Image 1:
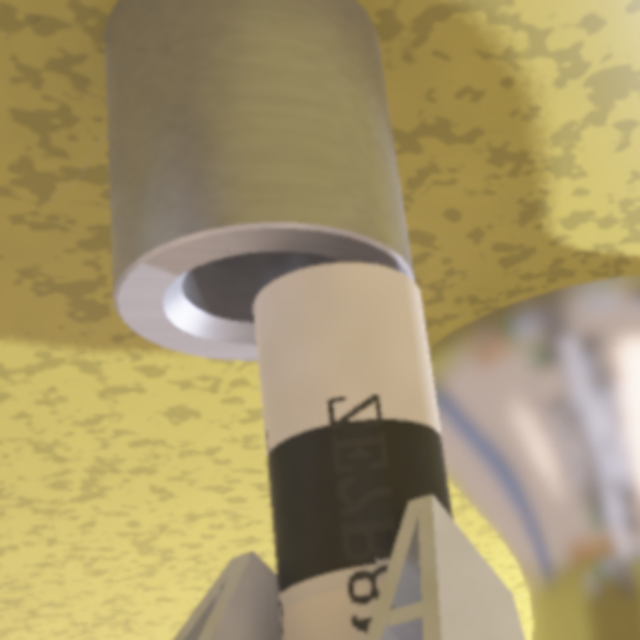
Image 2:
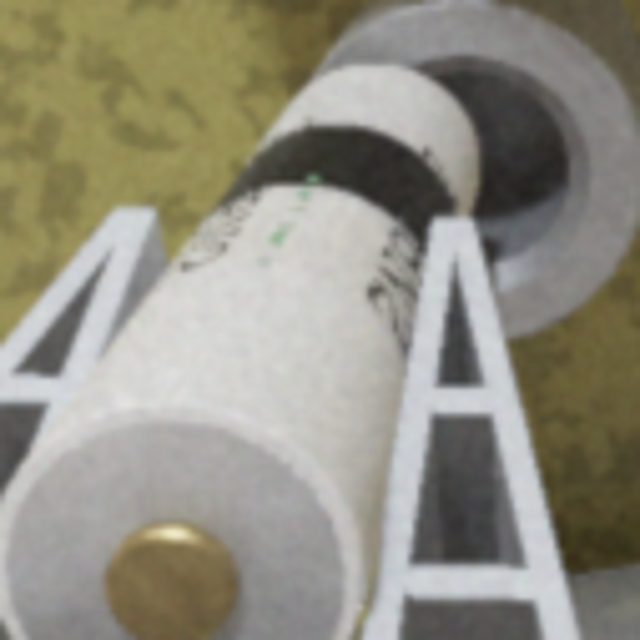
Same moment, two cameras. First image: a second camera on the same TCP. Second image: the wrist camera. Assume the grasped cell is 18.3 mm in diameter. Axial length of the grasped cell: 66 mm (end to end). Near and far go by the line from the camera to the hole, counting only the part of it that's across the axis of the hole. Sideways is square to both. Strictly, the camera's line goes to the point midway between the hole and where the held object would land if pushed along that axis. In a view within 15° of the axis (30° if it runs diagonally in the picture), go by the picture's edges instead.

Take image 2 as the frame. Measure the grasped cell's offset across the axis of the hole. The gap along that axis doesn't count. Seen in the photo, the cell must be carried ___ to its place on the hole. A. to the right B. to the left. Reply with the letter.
A
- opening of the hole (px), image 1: [270, 301]
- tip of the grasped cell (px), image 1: [338, 300]
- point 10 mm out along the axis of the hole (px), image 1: [278, 381]
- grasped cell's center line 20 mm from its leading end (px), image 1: [357, 466]
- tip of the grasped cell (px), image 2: [377, 162]
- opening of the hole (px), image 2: [465, 177]
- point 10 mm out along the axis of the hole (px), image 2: [453, 215]
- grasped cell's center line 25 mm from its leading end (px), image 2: [325, 268]
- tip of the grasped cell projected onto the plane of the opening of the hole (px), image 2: [380, 156]
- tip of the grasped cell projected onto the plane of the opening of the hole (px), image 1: [336, 285]
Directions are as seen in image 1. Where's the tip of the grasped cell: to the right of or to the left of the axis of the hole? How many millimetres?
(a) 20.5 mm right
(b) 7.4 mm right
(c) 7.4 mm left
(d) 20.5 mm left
b
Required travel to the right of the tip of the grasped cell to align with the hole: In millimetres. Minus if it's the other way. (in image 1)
-7.4
